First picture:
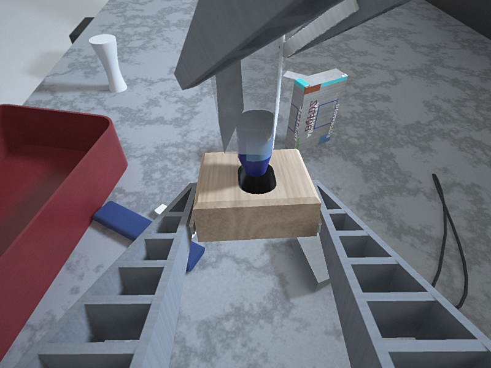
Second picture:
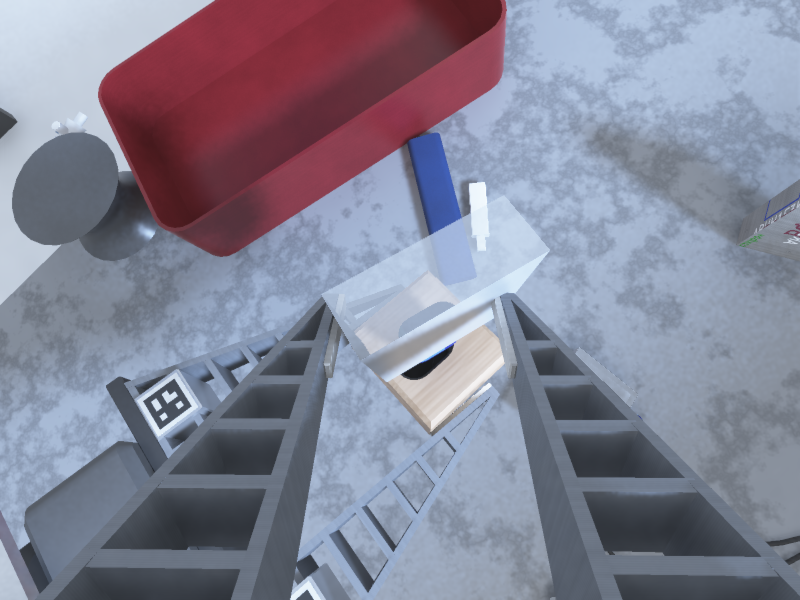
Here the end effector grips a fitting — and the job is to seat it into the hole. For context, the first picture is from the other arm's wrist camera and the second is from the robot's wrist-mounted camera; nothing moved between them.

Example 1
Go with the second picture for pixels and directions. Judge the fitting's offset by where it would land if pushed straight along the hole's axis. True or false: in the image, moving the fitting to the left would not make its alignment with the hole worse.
True
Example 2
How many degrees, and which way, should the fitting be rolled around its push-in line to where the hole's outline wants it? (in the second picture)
11° counterclockwise.
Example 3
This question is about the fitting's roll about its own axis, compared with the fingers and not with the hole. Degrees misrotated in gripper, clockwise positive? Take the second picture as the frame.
-32°
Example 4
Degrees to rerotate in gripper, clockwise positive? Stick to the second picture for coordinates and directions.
+32°
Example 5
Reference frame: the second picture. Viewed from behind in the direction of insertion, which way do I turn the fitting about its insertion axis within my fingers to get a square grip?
Clockwise
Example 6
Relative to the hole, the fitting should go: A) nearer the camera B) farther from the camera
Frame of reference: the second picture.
A
